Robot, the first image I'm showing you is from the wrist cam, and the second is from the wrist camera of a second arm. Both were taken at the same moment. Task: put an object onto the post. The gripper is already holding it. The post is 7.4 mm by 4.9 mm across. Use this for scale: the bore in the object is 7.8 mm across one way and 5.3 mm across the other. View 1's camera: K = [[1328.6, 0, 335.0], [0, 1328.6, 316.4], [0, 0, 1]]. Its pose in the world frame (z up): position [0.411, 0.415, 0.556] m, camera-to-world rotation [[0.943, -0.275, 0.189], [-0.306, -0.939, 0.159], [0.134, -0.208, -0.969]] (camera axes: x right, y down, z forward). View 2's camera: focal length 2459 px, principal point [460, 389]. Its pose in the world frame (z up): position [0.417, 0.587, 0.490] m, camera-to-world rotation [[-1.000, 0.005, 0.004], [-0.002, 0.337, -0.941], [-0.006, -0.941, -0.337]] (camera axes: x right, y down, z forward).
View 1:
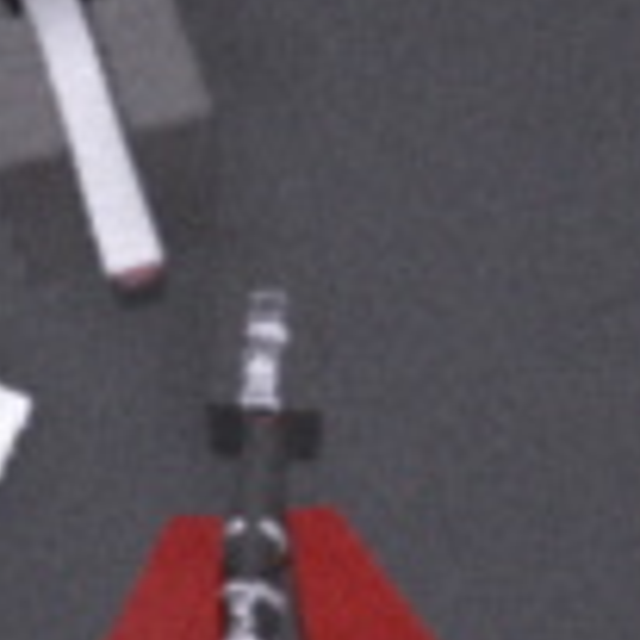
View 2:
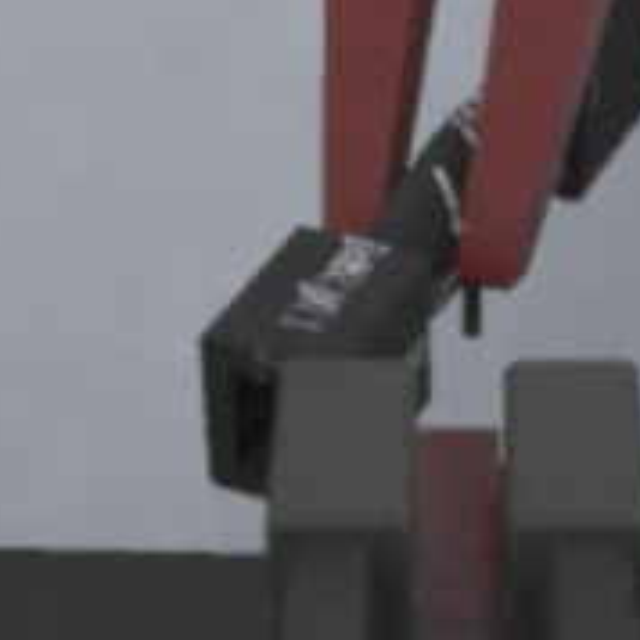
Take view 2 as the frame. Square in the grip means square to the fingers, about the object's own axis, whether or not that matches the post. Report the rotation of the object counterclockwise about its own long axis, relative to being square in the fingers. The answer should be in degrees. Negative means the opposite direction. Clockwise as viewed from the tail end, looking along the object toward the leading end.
0.9
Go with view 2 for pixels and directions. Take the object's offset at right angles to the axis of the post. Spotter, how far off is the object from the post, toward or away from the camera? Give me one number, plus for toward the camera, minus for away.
-1.0 mm
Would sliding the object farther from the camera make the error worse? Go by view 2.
Yes
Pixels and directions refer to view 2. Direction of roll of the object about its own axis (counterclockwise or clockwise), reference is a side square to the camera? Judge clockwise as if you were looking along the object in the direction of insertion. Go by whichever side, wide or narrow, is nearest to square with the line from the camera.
Clockwise
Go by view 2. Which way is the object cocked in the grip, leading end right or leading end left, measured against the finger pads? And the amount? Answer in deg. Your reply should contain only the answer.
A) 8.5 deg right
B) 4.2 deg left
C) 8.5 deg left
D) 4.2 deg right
C
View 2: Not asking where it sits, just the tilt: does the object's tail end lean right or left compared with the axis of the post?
Right
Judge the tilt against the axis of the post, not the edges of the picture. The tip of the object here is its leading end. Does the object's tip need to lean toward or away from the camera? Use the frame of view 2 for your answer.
It needs to lean toward the camera.
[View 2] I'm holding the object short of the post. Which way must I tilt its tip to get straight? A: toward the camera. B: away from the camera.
A
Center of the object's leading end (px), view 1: [278, 294]
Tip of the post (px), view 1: [142, 294]
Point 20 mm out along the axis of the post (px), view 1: [204, 488]
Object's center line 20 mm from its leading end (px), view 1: [260, 495]
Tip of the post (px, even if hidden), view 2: [460, 464]
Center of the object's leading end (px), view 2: [270, 430]
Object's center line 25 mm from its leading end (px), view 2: [426, 238]
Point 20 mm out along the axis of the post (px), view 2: [460, 296]
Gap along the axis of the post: 3.9 mm
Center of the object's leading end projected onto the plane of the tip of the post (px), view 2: [267, 466]
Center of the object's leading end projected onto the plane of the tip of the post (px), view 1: [266, 260]
